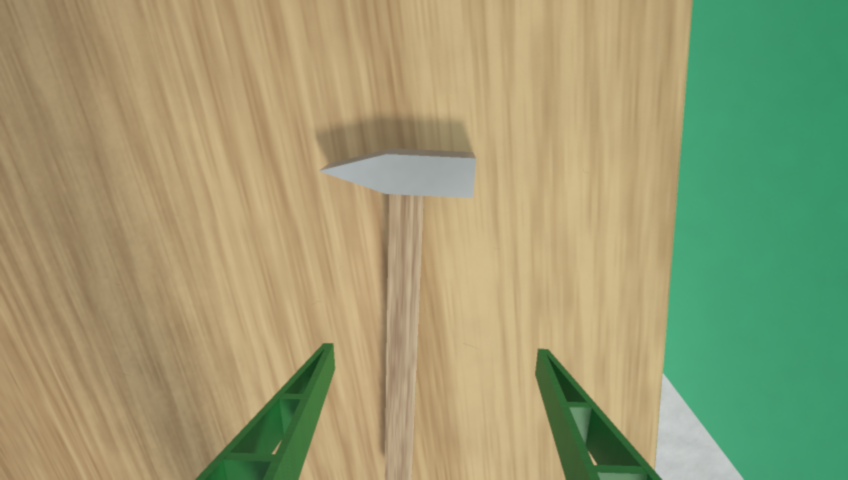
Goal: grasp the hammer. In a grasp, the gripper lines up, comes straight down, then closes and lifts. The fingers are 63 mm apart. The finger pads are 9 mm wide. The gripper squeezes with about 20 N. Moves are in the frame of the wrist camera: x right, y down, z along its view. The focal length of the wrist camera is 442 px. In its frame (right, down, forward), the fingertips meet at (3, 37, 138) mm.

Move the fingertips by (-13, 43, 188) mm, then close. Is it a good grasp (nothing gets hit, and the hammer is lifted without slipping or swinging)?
No.
